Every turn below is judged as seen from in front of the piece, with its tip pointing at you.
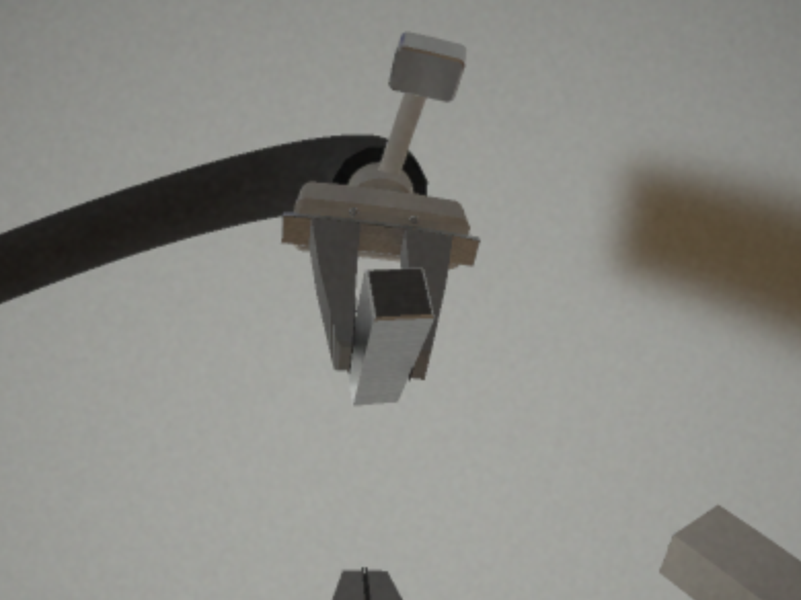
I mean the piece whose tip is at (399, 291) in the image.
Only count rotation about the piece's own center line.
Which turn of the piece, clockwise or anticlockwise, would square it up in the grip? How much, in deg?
12° clockwise

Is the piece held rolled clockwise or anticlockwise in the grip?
anticlockwise
